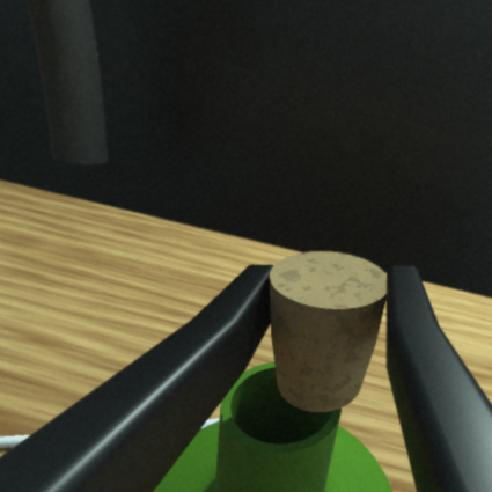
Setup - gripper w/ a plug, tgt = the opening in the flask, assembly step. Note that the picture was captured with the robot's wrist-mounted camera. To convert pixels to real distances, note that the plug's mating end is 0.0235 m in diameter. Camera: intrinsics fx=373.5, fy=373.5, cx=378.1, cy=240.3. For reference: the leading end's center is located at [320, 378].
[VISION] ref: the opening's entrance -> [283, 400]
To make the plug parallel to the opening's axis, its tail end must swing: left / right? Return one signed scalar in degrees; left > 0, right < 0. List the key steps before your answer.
Leading end at [320, 378]
20 mm back along its center line: [327, 306]
If it were straight, that would be at [333, 306]
The difference has a component of 5.2 px left
At about 4.6 px/mm, that's 5.2 / 4.6 = 1.1 mm
Its tail end leans asin(1.1 / 20) = 3° that way, so its leading end points right
=> -3
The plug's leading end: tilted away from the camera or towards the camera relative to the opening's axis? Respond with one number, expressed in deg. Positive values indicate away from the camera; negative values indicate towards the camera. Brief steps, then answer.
If it were straight, the plug would be seen about 49° from end-on
It's seen about 47° from end-on
Its tail end leans 49 - 47 = 2° towards the camera, so its leading end points away from the camera
=> 2
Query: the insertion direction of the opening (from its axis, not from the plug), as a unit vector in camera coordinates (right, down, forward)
[-0.19, 0.92, 0.34]
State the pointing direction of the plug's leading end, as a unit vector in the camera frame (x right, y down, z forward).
[-0.14, 0.92, 0.37]
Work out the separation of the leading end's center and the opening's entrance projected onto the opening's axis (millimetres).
7.2
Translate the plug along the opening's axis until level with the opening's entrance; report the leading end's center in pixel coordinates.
[316, 402]
